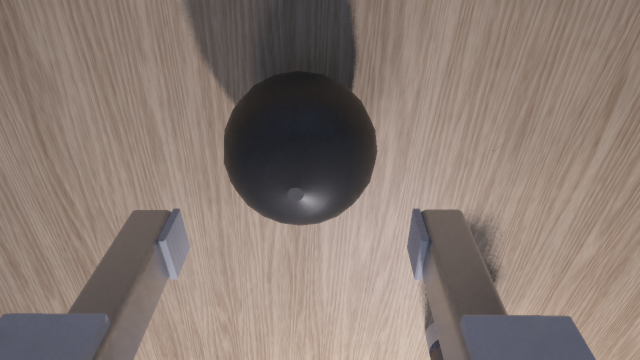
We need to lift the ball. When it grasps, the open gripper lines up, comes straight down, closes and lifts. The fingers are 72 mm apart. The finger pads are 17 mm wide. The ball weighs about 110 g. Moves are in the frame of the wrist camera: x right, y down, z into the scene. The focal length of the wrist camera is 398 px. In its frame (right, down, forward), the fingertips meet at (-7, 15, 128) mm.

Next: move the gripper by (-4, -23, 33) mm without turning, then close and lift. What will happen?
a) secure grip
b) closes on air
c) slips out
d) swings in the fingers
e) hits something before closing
c
